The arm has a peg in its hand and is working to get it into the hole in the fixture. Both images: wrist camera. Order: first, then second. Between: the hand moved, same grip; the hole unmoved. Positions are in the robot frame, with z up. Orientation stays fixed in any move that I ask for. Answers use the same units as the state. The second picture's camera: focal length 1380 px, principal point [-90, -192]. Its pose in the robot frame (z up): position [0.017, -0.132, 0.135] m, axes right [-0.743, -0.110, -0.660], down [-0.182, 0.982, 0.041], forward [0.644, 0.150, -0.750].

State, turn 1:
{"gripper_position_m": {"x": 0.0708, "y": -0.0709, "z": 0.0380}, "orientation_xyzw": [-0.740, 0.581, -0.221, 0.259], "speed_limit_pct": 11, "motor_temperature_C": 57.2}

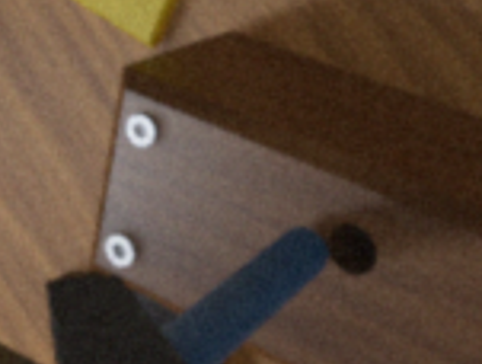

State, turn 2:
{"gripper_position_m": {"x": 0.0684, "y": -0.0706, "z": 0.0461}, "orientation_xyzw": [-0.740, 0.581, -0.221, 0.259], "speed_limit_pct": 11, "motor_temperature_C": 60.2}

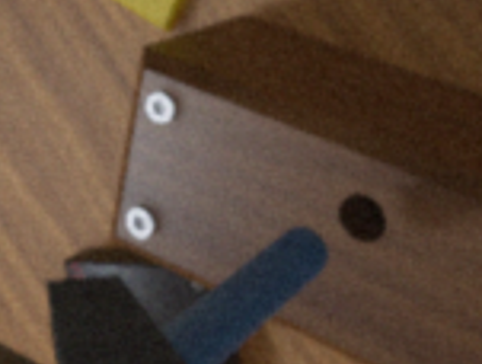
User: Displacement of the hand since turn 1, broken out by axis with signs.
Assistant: {"x": -0.0024, "y": 0.0003, "z": 0.0081}
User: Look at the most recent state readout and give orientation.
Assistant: [-0.740, 0.581, -0.221, 0.259]
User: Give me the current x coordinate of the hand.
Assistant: 0.0684 m
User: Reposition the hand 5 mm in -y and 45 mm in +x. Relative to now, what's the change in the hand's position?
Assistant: {"x": 0.0450, "y": -0.0050, "z": 0.0000}
